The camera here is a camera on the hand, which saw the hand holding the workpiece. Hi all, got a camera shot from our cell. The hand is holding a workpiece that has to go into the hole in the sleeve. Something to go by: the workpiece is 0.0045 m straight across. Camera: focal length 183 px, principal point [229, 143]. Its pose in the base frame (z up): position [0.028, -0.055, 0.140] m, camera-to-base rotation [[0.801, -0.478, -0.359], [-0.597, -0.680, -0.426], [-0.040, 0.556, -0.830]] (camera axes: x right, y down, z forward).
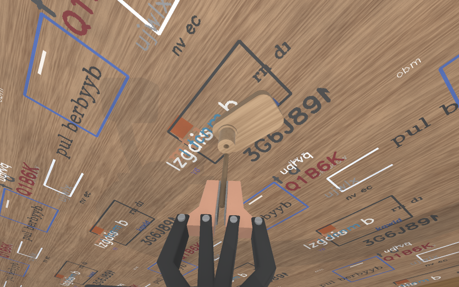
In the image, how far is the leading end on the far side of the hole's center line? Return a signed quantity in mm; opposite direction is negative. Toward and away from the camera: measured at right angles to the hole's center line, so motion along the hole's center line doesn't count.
9.6
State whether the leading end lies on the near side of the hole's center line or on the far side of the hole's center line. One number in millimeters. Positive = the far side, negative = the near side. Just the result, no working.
9.6
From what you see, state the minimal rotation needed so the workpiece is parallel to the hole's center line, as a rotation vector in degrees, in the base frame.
[0, 0, 0]
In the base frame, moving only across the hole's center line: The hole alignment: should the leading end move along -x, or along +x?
+x
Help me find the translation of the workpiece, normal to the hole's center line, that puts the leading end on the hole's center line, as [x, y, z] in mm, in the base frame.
[5.8, 7.7, 0.0]
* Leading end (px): [226, 155]
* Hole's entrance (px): [226, 146]
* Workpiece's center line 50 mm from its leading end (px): [222, 196]
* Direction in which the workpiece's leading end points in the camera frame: [0.04, -0.56, 0.83]
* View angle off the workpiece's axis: 38 deg
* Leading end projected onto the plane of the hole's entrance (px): [226, 155]
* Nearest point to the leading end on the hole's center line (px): [226, 146]
